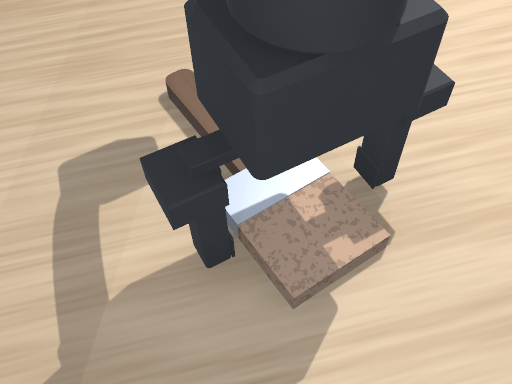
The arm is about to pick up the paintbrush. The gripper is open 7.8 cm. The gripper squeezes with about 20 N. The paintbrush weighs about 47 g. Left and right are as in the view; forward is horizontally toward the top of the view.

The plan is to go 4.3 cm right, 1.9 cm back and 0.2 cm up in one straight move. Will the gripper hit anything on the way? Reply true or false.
true
